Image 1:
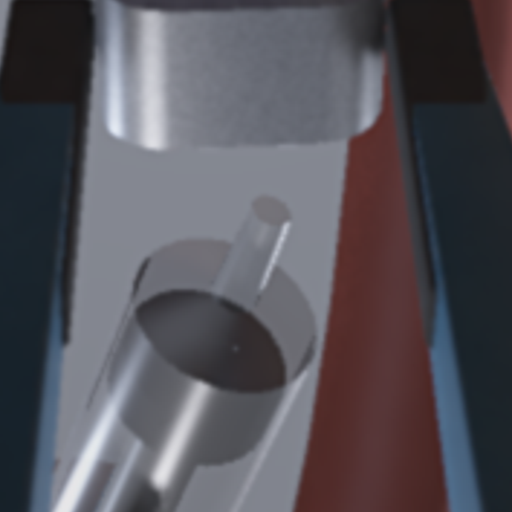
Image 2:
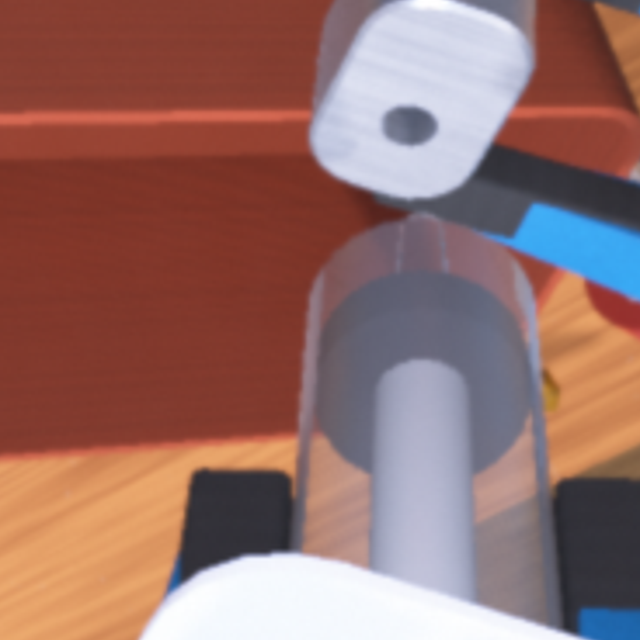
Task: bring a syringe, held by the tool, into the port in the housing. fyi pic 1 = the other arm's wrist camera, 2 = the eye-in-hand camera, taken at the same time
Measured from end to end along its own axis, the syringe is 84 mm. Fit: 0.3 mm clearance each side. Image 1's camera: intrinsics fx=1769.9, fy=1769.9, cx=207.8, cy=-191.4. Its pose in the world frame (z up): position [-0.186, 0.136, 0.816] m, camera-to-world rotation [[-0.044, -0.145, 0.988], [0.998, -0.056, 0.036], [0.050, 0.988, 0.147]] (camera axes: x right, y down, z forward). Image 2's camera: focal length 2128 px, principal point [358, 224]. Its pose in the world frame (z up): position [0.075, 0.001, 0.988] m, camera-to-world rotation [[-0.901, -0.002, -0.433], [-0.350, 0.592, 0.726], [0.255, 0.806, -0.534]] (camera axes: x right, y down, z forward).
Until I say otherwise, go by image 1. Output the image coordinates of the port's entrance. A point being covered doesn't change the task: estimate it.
[268, 92]
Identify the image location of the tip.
[271, 210]
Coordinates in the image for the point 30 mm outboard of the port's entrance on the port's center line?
[264, 318]
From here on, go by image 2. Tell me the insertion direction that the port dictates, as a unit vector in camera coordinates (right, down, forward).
[0.07, -0.73, 0.68]
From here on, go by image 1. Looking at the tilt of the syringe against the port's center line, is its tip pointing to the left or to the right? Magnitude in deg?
Right, 17 degrees
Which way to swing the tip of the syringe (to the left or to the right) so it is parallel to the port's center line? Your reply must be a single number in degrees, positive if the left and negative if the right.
17
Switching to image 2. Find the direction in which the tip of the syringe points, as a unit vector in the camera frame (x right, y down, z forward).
[0.02, -0.50, 0.87]
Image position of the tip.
[421, 231]
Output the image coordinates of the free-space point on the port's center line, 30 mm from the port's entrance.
[389, 360]
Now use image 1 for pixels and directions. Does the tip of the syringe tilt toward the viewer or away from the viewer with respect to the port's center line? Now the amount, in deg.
Toward, 2 degrees
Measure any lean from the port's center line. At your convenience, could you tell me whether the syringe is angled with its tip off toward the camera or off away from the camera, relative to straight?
Toward
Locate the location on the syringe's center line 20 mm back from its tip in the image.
[211, 343]
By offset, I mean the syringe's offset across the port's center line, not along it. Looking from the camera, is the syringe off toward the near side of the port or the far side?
Near side
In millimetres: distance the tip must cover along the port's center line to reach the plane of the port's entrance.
13.1 mm
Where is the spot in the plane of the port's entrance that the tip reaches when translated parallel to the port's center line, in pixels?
[273, 107]
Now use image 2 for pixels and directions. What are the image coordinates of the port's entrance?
[409, 125]
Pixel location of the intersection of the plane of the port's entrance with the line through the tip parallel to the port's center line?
[428, 134]
